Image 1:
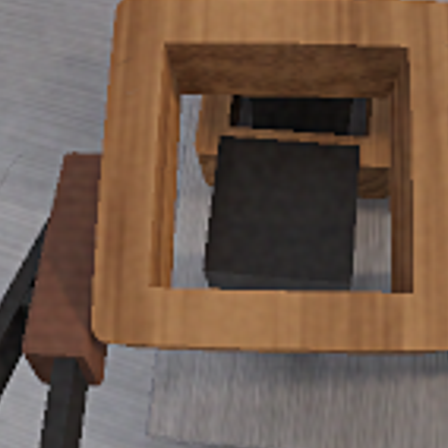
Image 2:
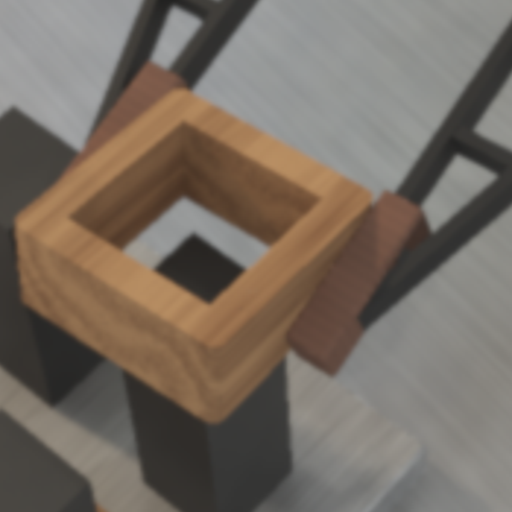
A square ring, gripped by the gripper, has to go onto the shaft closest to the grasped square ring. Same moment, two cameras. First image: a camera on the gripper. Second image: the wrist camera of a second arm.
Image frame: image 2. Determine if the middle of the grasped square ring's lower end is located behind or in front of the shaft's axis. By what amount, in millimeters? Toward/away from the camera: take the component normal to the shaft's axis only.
0 mm

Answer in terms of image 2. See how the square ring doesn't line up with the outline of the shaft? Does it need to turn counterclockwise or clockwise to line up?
clockwise

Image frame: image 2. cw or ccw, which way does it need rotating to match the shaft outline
cw

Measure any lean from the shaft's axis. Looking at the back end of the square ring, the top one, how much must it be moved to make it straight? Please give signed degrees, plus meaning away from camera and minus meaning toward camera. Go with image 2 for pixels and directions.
-6°

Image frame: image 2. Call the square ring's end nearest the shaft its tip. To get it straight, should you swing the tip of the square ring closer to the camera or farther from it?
farther
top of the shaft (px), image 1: (283, 206)
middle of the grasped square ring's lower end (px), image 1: (283, 197)
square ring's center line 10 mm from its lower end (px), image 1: (283, 179)
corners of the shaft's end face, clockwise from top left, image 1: (219, 135), (360, 146), (352, 283), (202, 270)
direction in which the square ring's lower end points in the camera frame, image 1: [0.00, 0.21, 0.98]
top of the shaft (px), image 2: (196, 300)
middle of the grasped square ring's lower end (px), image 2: (195, 285)
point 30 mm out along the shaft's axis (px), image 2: (182, 189)
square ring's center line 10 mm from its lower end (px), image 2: (195, 243)
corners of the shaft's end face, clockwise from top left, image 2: (110, 307), (193, 231), (282, 294), (200, 374)
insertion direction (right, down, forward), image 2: [0.05, 0.67, 0.74]
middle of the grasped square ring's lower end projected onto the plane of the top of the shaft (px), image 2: (197, 299)
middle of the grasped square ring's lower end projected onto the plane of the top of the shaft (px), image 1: (283, 208)
